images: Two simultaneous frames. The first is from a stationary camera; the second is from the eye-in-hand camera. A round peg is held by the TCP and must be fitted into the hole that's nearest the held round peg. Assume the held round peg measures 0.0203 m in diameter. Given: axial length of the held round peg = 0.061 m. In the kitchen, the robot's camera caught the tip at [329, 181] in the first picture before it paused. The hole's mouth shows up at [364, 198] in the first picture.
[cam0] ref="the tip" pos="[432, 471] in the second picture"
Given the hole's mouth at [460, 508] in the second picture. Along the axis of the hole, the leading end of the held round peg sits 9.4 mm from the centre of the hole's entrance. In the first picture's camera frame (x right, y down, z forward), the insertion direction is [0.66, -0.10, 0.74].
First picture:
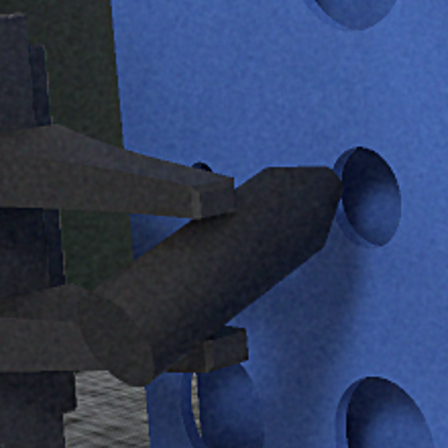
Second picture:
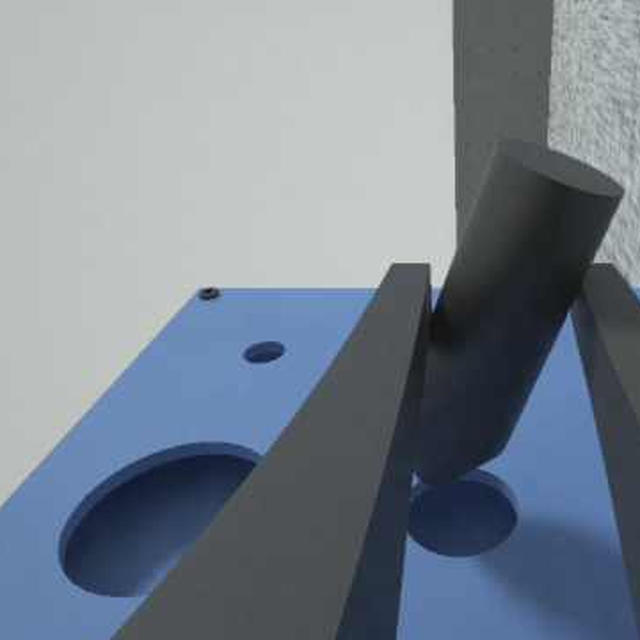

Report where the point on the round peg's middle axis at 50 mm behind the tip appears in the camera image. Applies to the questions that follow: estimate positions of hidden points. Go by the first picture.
[156, 309]
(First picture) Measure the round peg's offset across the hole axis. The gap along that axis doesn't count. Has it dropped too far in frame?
No
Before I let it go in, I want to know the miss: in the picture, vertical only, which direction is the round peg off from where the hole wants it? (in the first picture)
Up
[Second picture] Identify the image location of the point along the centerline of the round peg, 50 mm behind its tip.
[533, 230]
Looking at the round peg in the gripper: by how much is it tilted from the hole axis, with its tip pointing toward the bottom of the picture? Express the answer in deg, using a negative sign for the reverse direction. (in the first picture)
-19
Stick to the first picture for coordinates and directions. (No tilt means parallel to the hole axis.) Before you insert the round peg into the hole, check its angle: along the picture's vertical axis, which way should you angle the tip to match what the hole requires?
Down
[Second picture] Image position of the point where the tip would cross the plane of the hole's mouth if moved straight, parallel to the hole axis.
[433, 510]
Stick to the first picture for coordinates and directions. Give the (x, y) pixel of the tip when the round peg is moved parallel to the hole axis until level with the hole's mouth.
[361, 174]
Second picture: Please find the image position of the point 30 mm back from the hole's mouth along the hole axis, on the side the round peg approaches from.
[458, 375]
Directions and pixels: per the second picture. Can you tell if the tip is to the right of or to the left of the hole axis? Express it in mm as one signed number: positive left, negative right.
5.0
